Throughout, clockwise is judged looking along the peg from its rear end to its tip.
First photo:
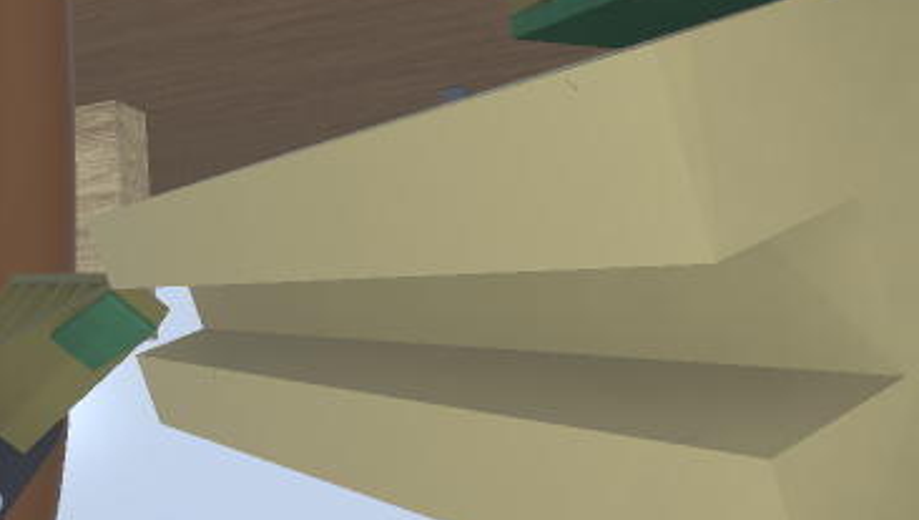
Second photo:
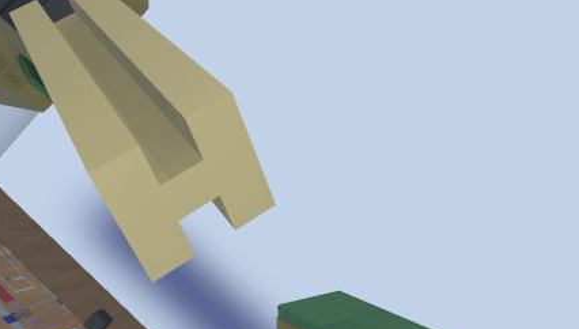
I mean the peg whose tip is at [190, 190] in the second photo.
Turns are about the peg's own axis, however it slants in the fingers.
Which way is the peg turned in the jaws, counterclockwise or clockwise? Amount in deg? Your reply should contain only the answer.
18 degrees counterclockwise
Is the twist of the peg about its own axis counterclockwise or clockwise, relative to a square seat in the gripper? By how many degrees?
18 degrees counterclockwise
